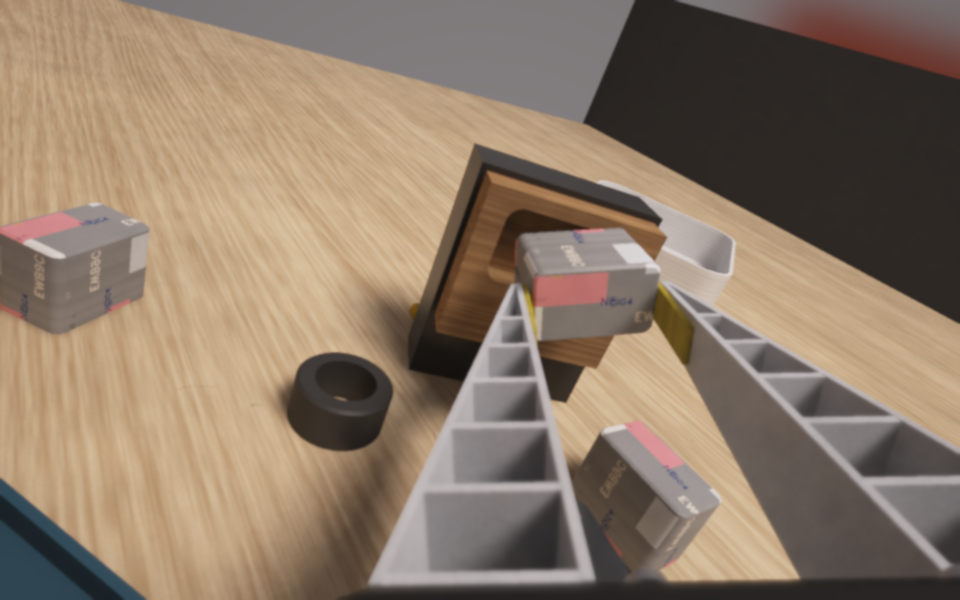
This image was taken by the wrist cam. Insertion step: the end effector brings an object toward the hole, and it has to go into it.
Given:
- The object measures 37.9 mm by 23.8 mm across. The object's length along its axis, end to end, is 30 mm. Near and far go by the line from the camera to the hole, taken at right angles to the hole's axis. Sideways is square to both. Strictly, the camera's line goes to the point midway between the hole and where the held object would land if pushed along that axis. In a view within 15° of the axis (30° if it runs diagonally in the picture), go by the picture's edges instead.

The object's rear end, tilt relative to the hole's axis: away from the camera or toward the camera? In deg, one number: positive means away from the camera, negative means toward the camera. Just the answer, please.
-1
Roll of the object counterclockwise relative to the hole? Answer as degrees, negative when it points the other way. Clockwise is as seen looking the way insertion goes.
20
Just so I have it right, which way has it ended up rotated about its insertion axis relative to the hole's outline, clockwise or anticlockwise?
Anticlockwise
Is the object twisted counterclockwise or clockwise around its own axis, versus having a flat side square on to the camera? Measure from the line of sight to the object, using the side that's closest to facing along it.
clockwise
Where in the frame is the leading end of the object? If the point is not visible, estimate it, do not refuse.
[569, 262]
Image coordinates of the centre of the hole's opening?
[552, 258]
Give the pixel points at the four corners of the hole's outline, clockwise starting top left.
[511, 205], [623, 238], [589, 306], [483, 277]
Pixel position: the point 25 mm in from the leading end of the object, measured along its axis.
[591, 297]
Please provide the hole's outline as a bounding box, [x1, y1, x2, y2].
[483, 205, 623, 306]
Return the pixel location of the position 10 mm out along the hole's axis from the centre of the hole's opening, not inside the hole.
[559, 271]
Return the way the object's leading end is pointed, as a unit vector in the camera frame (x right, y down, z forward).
[-0.12, -0.48, 0.87]
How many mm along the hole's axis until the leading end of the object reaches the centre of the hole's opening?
7.3 mm
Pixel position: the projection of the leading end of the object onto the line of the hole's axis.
[557, 267]
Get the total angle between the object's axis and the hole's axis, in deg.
1 deg
